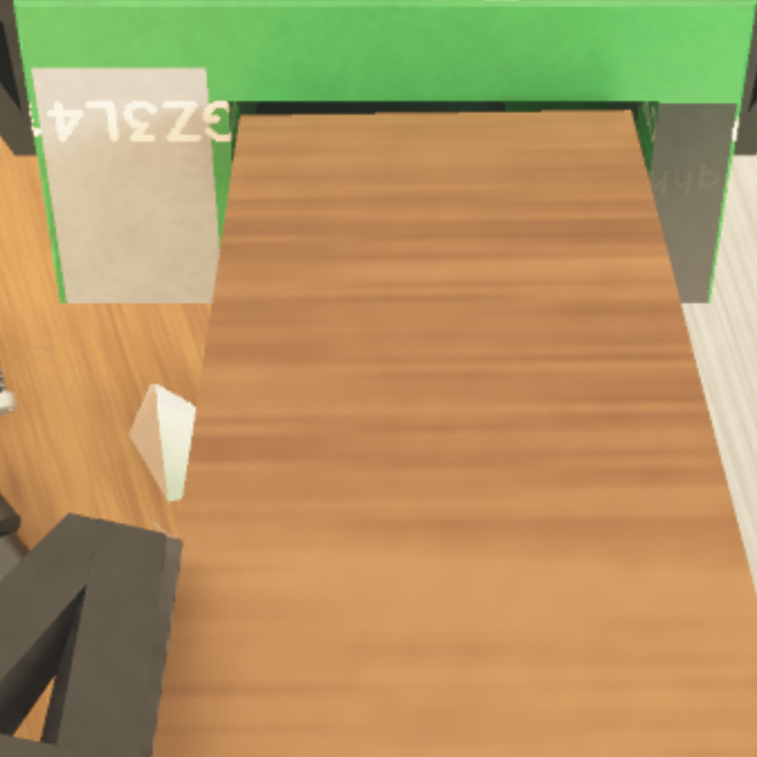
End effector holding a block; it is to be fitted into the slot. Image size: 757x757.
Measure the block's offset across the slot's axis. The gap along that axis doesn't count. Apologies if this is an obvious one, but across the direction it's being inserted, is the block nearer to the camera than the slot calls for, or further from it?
nearer

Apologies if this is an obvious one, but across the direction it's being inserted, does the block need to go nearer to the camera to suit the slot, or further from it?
further
